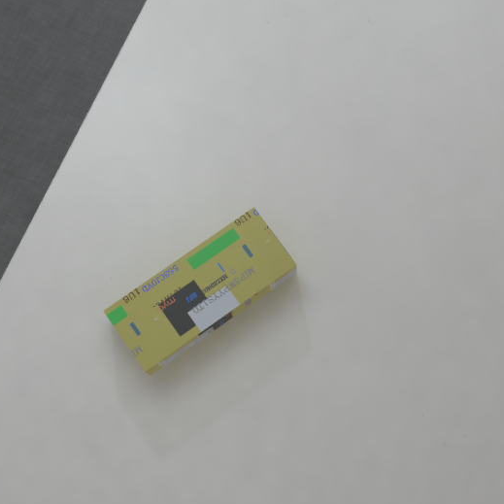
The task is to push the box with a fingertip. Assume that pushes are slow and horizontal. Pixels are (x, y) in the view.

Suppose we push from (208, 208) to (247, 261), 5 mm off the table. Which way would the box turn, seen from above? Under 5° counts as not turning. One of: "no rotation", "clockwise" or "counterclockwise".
clockwise
